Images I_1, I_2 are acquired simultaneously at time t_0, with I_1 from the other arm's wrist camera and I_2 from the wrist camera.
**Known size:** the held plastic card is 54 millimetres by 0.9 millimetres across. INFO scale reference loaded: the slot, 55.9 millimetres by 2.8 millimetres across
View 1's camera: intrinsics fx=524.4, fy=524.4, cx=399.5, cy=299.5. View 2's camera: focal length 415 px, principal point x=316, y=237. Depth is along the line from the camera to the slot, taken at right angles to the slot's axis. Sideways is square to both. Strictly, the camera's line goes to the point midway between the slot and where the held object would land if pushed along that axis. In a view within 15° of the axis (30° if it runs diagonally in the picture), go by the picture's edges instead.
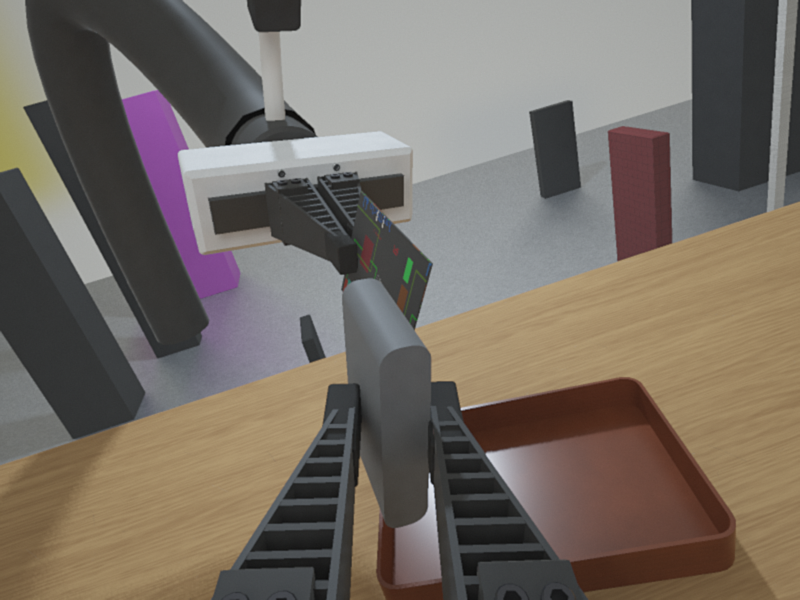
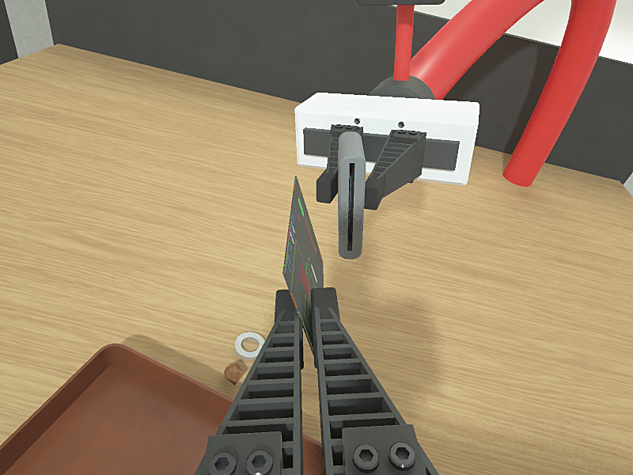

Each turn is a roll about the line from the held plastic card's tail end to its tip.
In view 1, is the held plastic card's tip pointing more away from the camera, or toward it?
Toward
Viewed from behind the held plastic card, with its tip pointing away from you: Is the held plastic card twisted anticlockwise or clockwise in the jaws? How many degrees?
Anticlockwise, 14°
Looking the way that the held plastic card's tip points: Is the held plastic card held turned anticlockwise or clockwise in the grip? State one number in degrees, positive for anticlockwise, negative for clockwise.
14
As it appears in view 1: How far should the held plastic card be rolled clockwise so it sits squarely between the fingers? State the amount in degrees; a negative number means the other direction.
-14
